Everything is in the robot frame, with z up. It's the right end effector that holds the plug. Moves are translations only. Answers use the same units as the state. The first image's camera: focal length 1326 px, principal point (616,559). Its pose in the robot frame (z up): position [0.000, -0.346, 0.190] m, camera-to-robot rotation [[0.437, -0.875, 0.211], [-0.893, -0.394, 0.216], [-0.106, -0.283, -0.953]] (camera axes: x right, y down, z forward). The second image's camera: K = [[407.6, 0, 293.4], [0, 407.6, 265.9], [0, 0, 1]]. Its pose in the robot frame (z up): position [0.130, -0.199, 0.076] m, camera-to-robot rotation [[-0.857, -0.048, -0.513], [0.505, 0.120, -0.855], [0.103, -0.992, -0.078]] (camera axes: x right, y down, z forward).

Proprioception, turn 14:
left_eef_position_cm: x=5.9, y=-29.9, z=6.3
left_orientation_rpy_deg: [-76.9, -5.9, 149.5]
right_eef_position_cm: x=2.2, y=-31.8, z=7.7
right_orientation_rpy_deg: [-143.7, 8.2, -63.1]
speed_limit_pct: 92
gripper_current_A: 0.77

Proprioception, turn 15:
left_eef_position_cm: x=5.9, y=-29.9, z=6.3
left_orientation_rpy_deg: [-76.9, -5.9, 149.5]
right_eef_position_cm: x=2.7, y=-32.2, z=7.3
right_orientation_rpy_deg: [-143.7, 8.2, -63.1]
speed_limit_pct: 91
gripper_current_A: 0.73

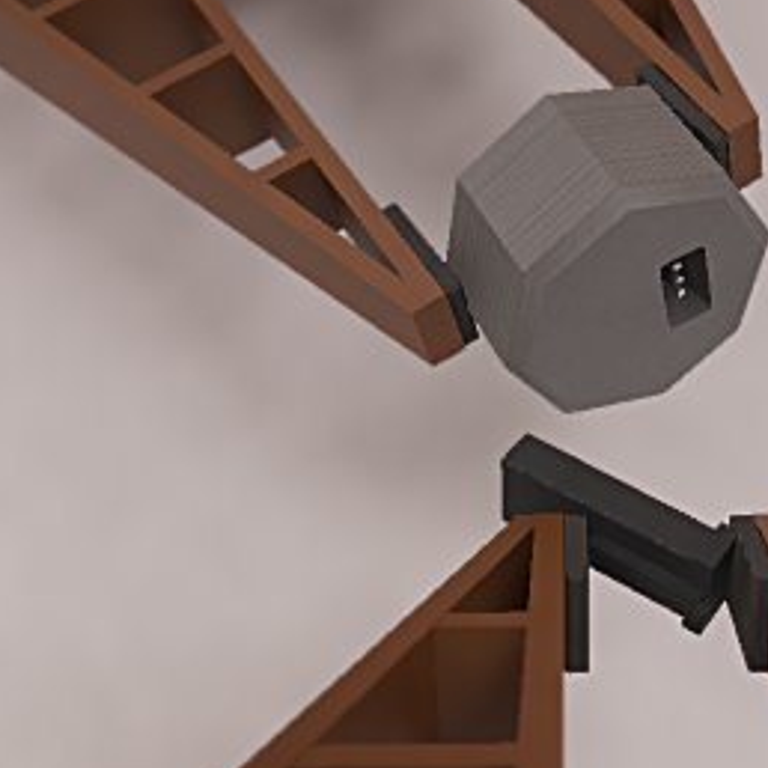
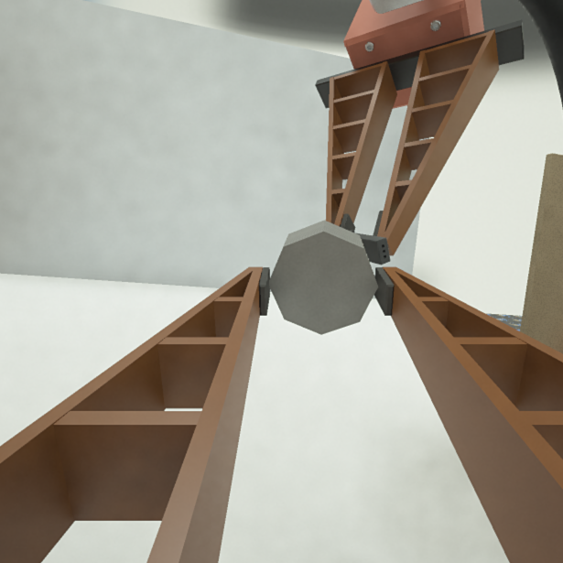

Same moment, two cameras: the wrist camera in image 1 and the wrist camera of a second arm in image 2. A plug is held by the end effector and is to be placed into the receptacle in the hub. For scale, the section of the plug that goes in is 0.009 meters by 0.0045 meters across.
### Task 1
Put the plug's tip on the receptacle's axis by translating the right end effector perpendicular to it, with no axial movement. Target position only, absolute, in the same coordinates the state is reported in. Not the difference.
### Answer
x=4.8, y=-33.7, z=6.9

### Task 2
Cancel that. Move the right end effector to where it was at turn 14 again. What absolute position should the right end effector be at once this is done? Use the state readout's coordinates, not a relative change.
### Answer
x=2.2, y=-31.8, z=7.7
